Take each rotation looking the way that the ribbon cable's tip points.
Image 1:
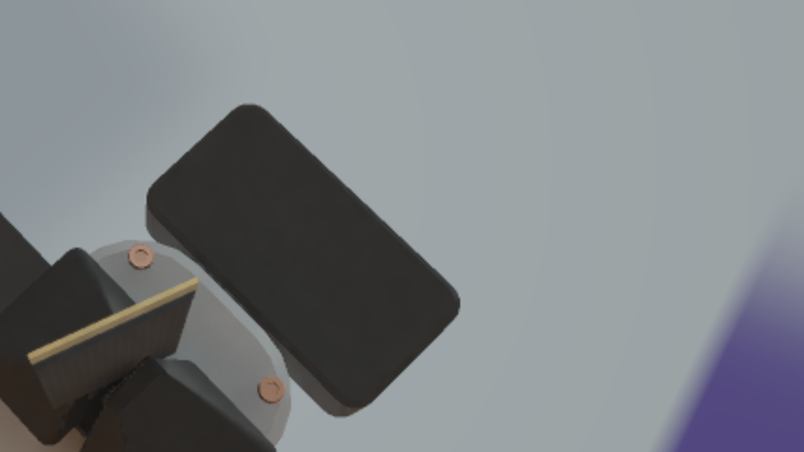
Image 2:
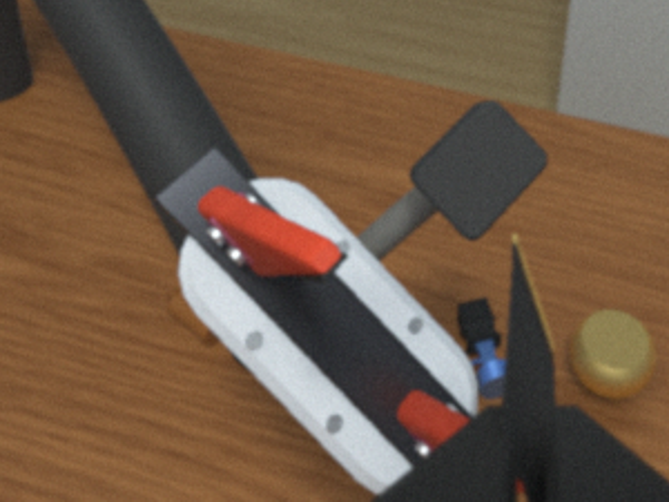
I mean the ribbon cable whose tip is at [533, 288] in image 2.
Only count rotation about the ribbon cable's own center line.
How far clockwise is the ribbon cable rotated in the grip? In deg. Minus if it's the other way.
-19
